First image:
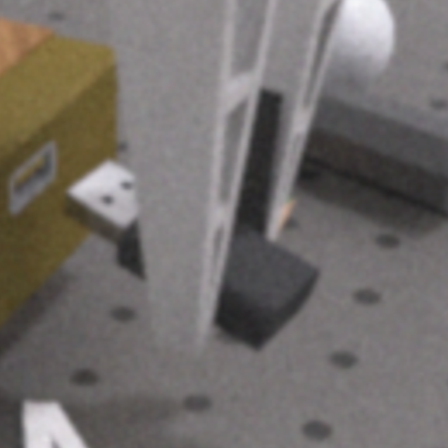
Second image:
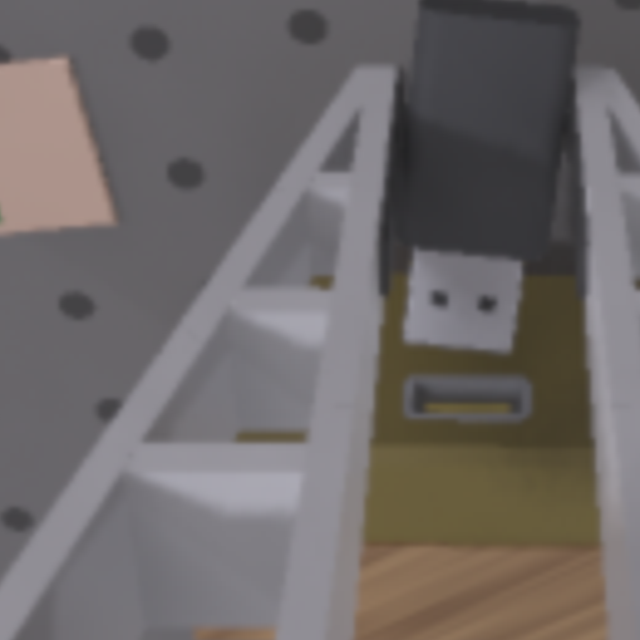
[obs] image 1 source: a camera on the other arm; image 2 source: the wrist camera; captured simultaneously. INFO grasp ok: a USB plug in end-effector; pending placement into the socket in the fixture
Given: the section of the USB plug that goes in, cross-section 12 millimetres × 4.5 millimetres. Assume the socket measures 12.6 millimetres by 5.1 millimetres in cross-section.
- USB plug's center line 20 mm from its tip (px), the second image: (478, 172)
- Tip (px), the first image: (85, 186)
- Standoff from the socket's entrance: 9 mm

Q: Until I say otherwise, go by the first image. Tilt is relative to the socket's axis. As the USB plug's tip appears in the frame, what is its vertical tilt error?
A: Tip tilted up
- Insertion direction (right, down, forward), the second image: [-0.01, 0.85, 0.52]

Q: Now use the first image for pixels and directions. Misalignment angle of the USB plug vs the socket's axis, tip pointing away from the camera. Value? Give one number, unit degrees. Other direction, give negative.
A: -3
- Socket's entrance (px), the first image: (33, 177)
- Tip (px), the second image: (457, 339)

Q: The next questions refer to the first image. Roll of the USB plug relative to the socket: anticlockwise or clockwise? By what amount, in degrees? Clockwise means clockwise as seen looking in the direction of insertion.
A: 0°
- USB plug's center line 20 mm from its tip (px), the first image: (188, 248)
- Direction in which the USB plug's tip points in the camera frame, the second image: [-0.12, 0.95, 0.29]
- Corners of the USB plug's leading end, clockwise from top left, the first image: (66, 190), (109, 159), (102, 181), (60, 213)
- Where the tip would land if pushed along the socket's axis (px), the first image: (36, 173)
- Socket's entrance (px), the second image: (467, 397)
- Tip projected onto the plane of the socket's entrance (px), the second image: (457, 398)
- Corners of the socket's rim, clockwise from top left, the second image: (413, 381), (522, 382), (522, 414), (411, 412)

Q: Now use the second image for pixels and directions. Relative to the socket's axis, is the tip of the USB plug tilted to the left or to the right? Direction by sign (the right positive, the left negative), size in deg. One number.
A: -7

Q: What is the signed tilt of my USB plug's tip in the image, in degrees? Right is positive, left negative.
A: -7°
